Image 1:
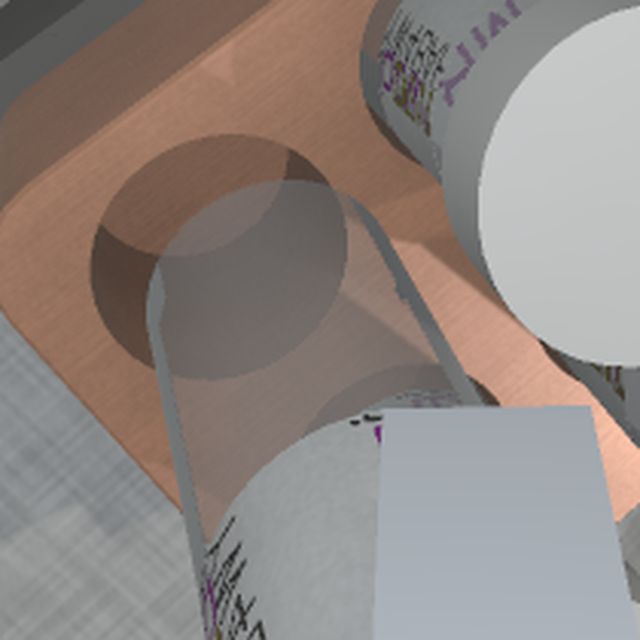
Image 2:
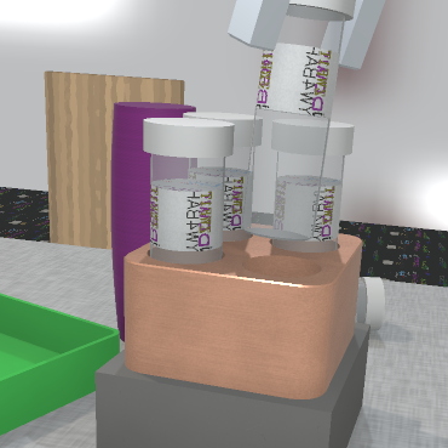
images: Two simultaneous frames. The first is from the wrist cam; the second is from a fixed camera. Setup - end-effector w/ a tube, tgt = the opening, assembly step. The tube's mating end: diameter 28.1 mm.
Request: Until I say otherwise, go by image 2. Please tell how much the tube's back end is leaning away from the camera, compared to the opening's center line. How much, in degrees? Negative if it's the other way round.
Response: +5

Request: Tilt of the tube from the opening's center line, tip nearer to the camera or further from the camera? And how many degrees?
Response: Nearer, 5 degrees

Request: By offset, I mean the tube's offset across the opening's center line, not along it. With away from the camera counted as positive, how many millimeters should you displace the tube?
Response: -3.1 mm

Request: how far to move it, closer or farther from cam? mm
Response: closer, 3.1 mm

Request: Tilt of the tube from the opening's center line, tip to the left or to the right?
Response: Left

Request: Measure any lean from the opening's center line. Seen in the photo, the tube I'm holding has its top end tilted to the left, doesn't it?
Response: No

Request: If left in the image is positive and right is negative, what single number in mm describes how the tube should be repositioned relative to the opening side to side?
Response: -2.7 mm

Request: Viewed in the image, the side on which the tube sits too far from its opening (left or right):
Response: Left
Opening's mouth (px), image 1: (222, 258)
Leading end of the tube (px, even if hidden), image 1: (273, 292)
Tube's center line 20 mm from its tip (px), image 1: (310, 390)
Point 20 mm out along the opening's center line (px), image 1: (248, 328)
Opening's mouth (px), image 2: (281, 265)
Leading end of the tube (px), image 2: (276, 234)
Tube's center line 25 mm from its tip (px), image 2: (285, 168)
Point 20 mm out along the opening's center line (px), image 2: (285, 214)
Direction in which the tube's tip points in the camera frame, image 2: [-0.13, 0.97, 0.22]
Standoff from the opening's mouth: 11.5 mm
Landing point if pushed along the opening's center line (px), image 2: (275, 263)
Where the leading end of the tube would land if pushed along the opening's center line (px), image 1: (256, 254)

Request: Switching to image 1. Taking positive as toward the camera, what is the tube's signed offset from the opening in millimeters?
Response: -1.4 mm

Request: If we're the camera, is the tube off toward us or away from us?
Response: away from us
